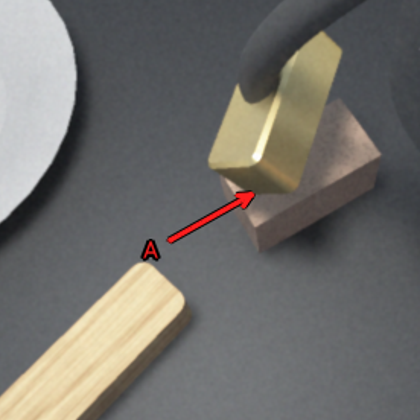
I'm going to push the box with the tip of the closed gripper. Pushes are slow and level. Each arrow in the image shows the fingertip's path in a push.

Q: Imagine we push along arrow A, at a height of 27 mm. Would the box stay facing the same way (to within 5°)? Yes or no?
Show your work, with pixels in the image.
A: The push goes from (170, 240) to (251, 194).
In the image, it goes mostly right.
The center of mass is at (299, 176). Projected to the push's height, it's at (299, 168).
The push's line passes through the center of mass.
Pushing right, through the center of mass, slides it with almost no turn.
Answer: Yes
